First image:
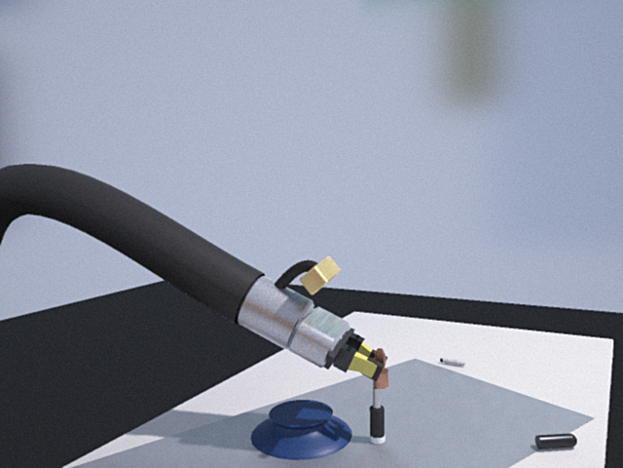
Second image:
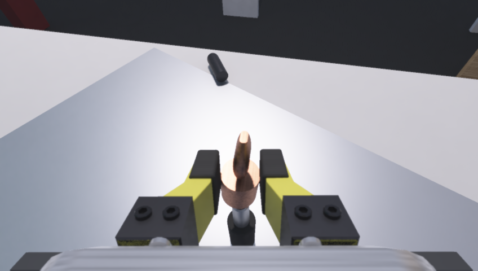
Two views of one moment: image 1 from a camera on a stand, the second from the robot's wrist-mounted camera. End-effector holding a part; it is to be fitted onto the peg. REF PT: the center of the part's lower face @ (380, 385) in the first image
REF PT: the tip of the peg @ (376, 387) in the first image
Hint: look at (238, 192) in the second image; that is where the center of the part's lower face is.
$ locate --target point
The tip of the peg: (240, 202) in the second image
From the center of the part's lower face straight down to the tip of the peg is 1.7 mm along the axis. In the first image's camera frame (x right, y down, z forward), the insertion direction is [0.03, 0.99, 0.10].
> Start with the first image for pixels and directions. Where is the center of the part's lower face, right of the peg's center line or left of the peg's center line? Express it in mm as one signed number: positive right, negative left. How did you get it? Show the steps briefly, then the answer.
Leading end at (380, 385), peg at (376, 387)
Gap along the axis ≈ 1.7 mm
Pushed straight on, it lands at (380, 387)
Its miss has a component of 4.4 px right
Scale that way ≈ 0.87 px/mm
Offset = 4.4 / 0.87 = 5.1 mm
=> 5.1
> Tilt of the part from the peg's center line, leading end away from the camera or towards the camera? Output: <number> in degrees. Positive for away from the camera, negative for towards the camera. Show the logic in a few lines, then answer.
If it were straight, the part would be seen about 69° from end-on
It's seen about 64° from end-on
Its rear end leans 69 - 64 = 5° towards the camera, so its leading end points away from the camera
=> 5
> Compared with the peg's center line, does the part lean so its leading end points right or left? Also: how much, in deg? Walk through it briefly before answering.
Leading end at (380, 385)
30 mm back along its center line: (380, 361)
If it were straight, that would be at (380, 360)
The difference has a component of 0.2 px left
At about 0.88 px/mm, that's 0.2 / 0.88 = 0.2 mm
Its rear end leans asin(0.2 / 30) = 0° that way
=> 0 degrees
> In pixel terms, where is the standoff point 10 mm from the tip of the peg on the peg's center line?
(376, 378)
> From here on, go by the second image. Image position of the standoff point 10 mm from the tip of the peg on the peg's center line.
(239, 193)
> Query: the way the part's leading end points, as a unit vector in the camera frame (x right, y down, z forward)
[-0.04, 0.63, 0.77]
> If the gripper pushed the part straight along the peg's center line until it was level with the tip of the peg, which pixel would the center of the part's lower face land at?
(238, 193)
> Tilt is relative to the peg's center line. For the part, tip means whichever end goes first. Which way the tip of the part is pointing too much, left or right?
It points too much to the left.
